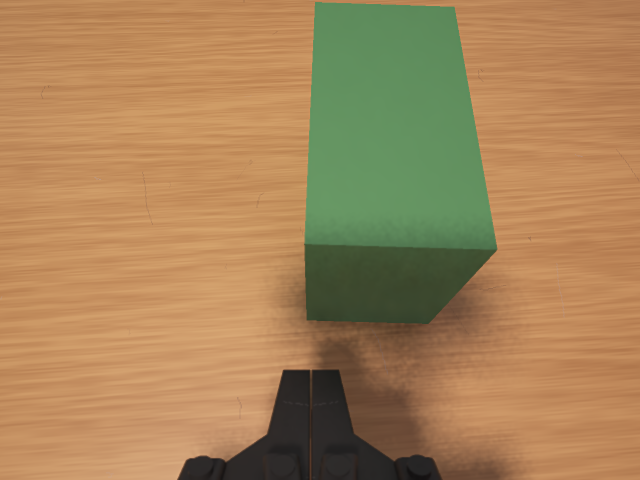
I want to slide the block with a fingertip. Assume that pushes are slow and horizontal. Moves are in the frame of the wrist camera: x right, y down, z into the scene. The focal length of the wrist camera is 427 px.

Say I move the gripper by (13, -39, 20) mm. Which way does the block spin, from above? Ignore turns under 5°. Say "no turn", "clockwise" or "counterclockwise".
no turn
